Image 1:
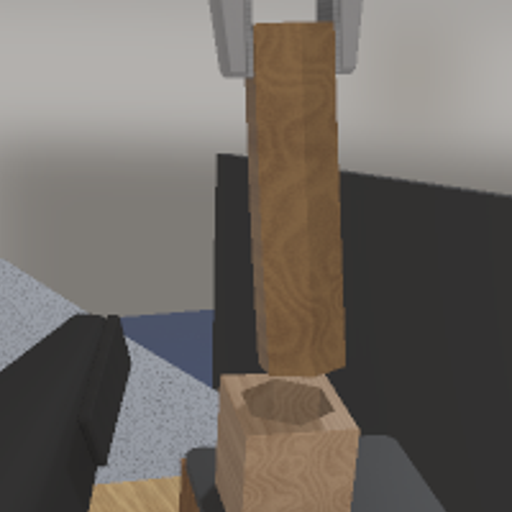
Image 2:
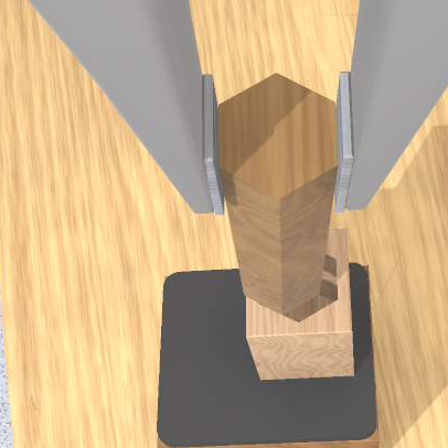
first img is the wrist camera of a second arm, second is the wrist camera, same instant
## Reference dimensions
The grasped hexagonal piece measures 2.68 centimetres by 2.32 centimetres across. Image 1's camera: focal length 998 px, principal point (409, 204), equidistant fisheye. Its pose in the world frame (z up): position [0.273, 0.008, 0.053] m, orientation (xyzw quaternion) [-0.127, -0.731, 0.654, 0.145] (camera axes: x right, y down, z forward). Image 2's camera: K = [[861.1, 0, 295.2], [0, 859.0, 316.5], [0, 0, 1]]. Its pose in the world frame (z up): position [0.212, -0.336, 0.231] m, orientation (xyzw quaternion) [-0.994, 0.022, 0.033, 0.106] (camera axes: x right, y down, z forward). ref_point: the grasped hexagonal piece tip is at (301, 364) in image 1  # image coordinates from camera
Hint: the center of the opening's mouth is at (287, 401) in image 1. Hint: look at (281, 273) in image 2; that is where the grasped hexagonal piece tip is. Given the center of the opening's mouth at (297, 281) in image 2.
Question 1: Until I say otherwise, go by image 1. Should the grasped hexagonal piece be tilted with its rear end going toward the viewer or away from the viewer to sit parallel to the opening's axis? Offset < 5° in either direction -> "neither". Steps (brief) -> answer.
If it were straight, the grasped hexagonal piece would be seen about 63° from end-on
It's seen about 73° from end-on
Its rear end leans 73 - 63 = 10° away from the viewer, so its tip points toward the viewer
Final answer: Toward

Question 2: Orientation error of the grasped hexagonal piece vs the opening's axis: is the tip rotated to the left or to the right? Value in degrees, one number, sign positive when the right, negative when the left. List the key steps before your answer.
Tip at (301, 364)
50 mm back along its center line: (294, 196)
If it were straight, that would be at (317, 203)
The difference has a component of 23.8 px to the left
At about 3.54 px/mm, that's 23.8 / 3.54 = 6.7 mm
Its rear end leans asin(6.7 / 50) = 8° that way, so its tip points to the right
Final answer: +8

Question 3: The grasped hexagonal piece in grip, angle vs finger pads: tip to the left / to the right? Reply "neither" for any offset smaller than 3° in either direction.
neither

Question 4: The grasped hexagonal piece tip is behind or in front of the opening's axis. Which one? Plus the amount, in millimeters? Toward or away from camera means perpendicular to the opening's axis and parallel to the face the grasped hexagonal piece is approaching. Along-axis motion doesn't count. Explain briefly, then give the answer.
Image 1: tip at (301, 364), opening at (287, 401)
Image 2: tip at (281, 273), opening at (297, 281)
Let g be the gap along the axis, d the offset away from image 1's camera, and s the offset to the right in image 1
s ≈ 3.4 mm
In image 1 it looks 11.3 mm out along the axis: 0.88 g + 0.48 d = 11.3
In image 2 it looks 3.2 mm out along the axis: 0.45 g - 0.81 d + 0.37 s = 3.2
Solving: g = 10.9 mm, d = 3.6 mm
Final answer: Behind, 3.6 mm

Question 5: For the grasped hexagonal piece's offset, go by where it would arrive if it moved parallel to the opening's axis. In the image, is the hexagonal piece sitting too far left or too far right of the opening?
Right

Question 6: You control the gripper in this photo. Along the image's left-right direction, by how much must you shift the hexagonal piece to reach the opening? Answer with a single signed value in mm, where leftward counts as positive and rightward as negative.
+3.4 mm
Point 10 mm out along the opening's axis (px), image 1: (289, 371)
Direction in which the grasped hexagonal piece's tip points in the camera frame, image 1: [0.02, 0.99, 0.14]
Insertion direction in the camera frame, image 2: [0.08, 0.41, 0.91]
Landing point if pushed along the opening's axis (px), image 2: (284, 288)
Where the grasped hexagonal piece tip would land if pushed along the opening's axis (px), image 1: (298, 396)

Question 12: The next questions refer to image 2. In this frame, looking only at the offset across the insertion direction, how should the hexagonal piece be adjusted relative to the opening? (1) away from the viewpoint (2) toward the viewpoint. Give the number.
1

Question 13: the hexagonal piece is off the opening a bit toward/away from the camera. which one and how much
toward, 1.8 mm
